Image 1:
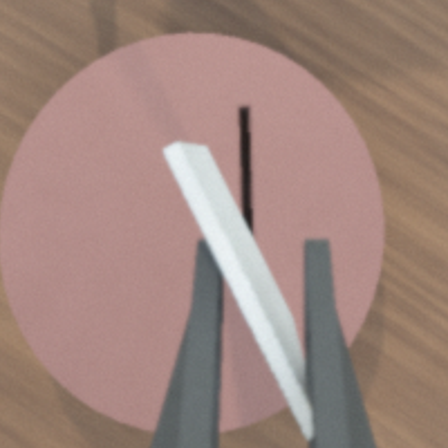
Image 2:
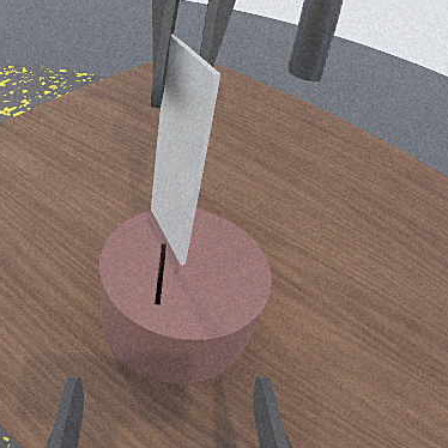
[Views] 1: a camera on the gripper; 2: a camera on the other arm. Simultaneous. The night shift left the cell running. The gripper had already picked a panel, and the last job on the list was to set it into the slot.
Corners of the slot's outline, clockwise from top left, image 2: (161, 243), (166, 244), (160, 304), (154, 303)
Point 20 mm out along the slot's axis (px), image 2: (165, 242)
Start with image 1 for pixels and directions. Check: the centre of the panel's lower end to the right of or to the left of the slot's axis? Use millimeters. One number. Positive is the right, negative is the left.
-0.3
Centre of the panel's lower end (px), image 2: (167, 235)
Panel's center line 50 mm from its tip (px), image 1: (242, 256)
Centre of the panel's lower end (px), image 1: (244, 232)
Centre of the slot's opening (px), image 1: (246, 193)
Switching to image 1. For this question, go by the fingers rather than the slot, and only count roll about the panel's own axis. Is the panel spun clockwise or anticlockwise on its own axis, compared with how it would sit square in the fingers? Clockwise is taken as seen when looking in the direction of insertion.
Anticlockwise
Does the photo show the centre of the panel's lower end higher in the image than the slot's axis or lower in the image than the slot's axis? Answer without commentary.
Lower
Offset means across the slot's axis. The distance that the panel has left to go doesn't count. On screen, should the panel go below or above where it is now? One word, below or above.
above
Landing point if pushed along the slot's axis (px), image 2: (163, 261)
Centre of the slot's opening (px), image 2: (161, 271)
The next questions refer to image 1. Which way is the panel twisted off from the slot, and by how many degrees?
Counterclockwise, 26°
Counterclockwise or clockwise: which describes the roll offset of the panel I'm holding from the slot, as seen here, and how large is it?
Counterclockwise, 26°.
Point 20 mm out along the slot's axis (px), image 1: (245, 198)
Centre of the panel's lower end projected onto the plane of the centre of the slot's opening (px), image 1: (245, 226)
